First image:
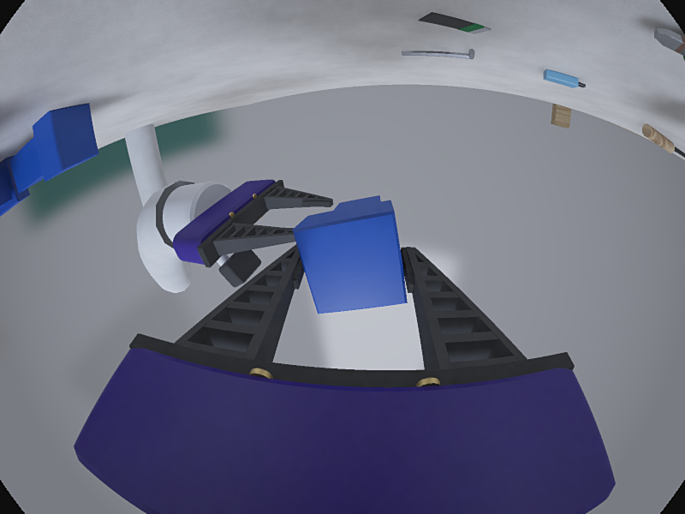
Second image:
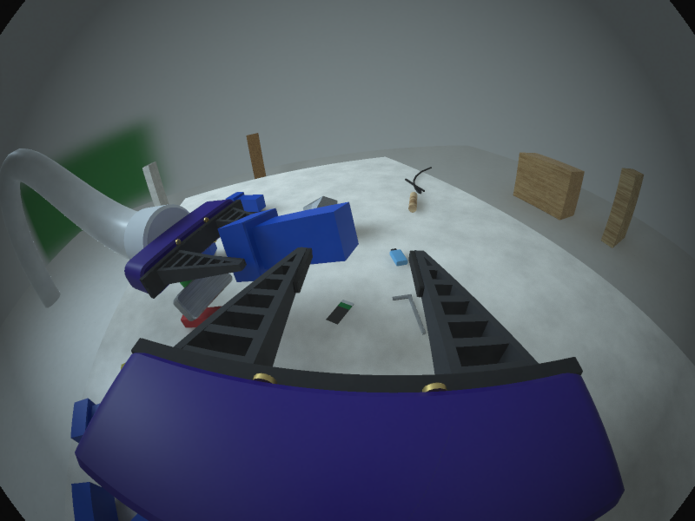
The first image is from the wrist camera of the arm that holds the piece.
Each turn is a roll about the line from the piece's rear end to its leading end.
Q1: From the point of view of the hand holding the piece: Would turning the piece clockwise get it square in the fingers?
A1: yes
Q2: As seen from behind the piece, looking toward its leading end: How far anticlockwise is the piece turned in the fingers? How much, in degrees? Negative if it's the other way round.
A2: 12.6
